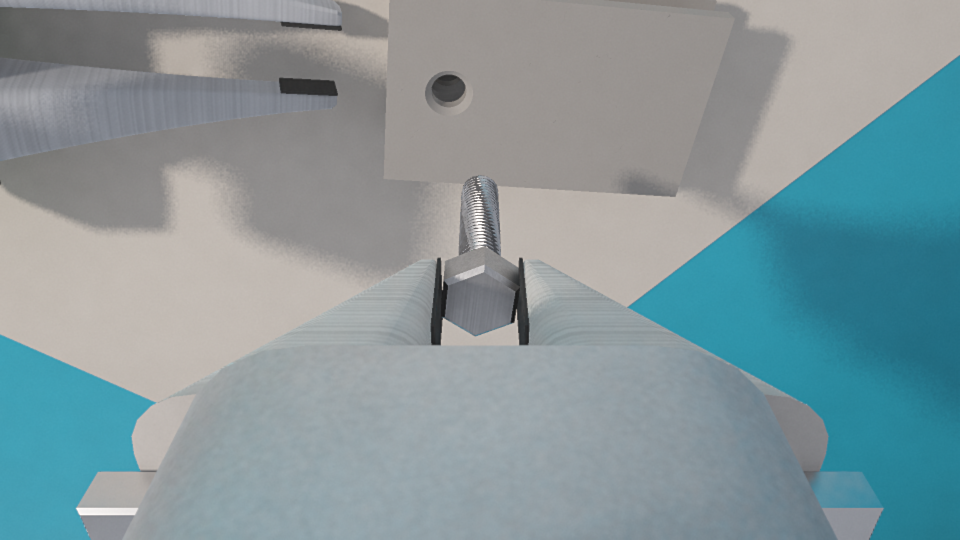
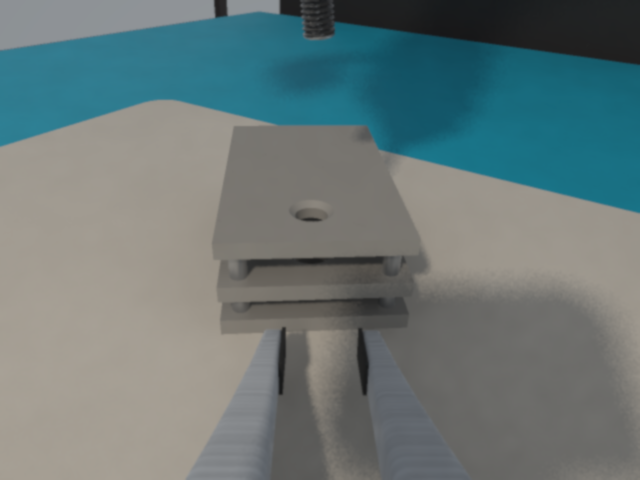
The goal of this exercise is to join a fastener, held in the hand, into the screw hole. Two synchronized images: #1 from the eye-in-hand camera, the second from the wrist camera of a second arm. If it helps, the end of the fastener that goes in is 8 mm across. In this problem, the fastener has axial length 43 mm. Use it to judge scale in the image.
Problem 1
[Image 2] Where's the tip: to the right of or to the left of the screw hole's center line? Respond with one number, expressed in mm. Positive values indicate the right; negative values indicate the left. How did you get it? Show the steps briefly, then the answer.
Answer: Tip at [319, 35], screw hole at [311, 210]
Gap along the axis ≈ 45.2 mm
Pushed straight in, it lands at [315, 201]
Its miss has a component of 3.5 px to the right
Scale that way ≈ 3.5 px/mm
Offset = 3.5 / 3.5 = 1.0 mm
Answer: +1.0
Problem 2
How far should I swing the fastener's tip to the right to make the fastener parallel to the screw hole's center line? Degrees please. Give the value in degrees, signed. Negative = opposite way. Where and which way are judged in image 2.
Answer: -6
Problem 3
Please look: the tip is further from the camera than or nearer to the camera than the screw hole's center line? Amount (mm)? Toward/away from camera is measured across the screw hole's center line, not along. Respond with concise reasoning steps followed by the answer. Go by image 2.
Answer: Image 2: tip at [319, 35], screw hole at [311, 210]
Image 1: tip at [479, 191], screw hole at [449, 93]
Let g be the gap along the axis, d the offset away from image 2's camera, and s the offset to the right in image 2
s ≈ 1.0 mm
In image 2 it looks 42.2 mm out along the axis: 0.88 g + 0.48 d = 42.2
In image 1 it looks 5.0 mm across the axis (right is positive): 0.97 d - 0.23 s = 5.0
Solving: g = 45.0 mm, d = 5.4 mm
Answer: Further, 5.4 mm
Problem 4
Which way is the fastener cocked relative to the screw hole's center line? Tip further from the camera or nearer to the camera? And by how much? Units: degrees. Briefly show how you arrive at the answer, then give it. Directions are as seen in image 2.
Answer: If it were straight, the fastener would be seen about 80° from end-on
It's seen about 75° from end-on
Its rear end leans 80 - 75 = 5° nearer to the camera, so its tip points further from the camera
Answer: Further, 5°
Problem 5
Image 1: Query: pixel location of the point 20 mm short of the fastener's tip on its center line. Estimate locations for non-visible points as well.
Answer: [479, 236]
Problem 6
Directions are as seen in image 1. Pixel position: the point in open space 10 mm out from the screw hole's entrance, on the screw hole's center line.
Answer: [450, 110]
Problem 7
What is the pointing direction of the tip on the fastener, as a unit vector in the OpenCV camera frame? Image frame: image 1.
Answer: [0.00, -0.53, 0.85]
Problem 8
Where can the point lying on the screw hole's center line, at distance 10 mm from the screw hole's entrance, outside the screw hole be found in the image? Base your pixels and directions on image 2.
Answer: [312, 177]
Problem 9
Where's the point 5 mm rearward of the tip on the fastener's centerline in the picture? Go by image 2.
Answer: [317, 13]
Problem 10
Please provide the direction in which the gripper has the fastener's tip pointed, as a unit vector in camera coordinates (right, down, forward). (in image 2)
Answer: [0.07, 0.79, 0.60]
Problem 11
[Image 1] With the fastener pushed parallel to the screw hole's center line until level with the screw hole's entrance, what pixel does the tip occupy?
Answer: [468, 100]
